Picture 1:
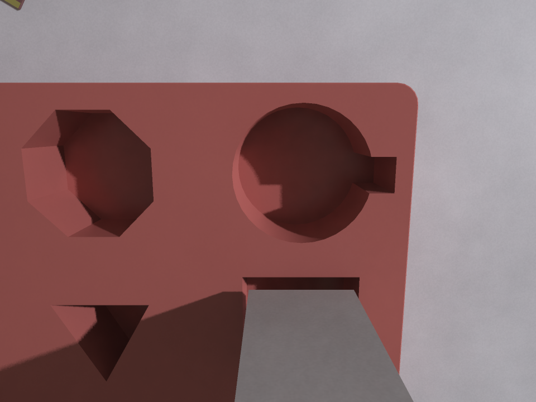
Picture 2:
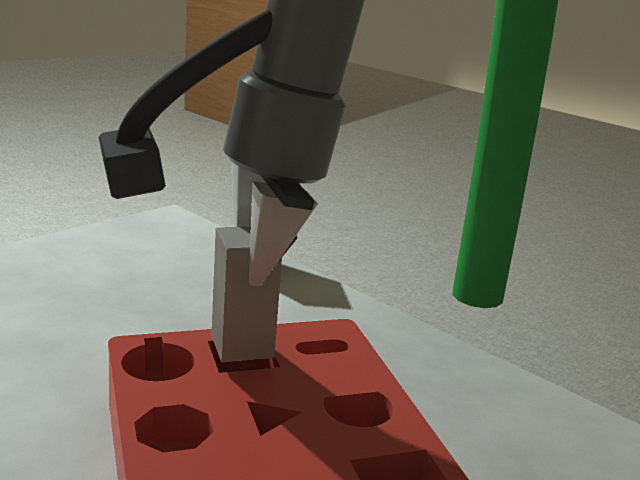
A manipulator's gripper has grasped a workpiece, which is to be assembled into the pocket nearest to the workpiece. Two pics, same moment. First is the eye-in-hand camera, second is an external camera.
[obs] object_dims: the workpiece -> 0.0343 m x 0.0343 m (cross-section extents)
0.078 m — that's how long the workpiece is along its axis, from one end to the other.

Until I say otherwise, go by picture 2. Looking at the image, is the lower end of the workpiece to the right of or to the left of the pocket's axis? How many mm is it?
0.9 mm left

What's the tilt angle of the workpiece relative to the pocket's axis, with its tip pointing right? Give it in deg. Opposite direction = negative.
0

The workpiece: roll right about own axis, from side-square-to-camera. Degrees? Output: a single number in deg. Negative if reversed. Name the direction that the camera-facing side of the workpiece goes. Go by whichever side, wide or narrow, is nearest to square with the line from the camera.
14
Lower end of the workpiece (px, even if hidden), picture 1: (300, 337)
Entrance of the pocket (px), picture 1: (300, 331)
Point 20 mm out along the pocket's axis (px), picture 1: (305, 366)
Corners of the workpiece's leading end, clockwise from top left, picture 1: (250, 291), (351, 291), (347, 380), (251, 380)
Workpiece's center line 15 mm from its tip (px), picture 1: (304, 364)
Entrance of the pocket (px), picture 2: (243, 353)
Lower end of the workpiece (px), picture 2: (242, 346)
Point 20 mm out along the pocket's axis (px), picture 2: (244, 327)
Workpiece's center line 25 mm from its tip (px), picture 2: (244, 313)
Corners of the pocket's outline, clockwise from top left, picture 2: (207, 340), (265, 336), (280, 367), (219, 373)
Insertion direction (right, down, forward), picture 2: [-0.09, 0.92, 0.38]
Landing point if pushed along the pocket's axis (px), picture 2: (241, 354)
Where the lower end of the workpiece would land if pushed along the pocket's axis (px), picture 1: (298, 328)
